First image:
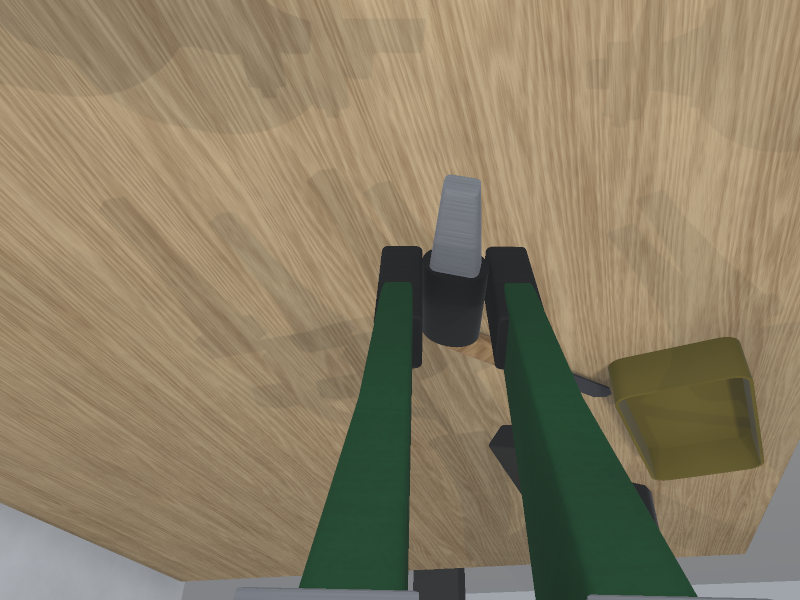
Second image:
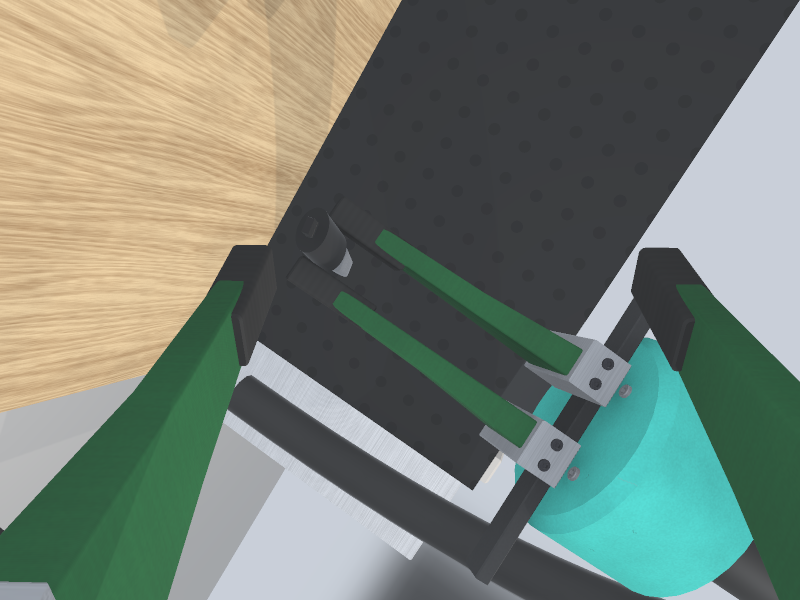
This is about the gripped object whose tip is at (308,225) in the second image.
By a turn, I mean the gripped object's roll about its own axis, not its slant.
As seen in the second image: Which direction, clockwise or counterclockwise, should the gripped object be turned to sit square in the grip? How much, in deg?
clockwise, 13°

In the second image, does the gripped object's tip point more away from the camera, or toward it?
toward

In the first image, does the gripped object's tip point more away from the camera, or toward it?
away
